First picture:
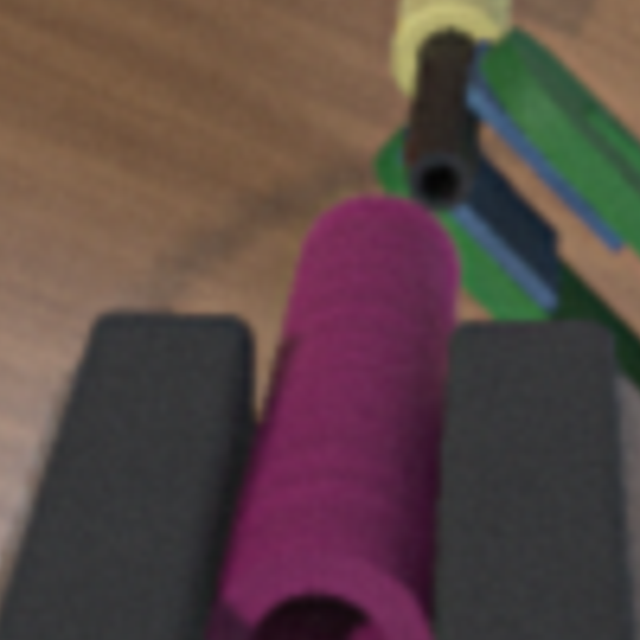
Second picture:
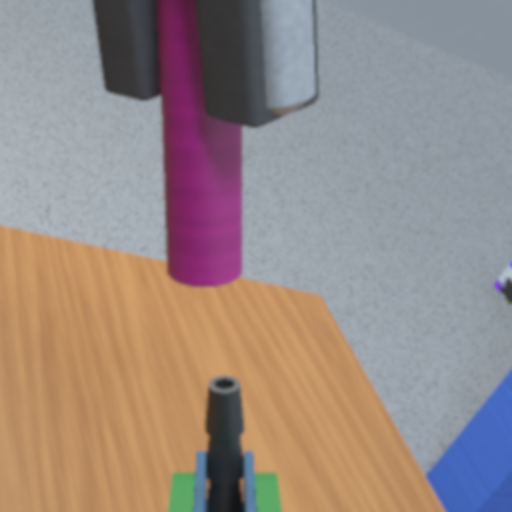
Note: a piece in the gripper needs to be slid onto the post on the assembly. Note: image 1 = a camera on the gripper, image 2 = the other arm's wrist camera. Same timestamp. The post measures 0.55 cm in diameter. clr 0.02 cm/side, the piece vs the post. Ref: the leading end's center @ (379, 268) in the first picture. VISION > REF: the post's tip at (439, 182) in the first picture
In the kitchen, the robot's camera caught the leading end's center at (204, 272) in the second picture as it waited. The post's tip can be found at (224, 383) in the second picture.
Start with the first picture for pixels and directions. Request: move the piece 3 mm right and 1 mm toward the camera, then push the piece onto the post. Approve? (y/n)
Yes. It's already straight, so go ahead.
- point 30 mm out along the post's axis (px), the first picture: (423, 362)
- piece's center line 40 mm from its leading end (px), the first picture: (328, 591)
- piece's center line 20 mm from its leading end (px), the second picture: (202, 120)
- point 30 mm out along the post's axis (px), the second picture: (223, 168)
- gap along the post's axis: 15 mm
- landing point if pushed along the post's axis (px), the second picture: (206, 376)
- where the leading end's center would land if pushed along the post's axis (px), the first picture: (391, 185)
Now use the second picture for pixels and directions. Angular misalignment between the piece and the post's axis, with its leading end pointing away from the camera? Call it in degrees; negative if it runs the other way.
0
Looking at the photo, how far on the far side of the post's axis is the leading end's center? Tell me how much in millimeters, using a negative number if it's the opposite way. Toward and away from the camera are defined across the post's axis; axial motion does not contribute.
2
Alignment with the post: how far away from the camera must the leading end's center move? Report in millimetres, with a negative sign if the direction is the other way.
-2
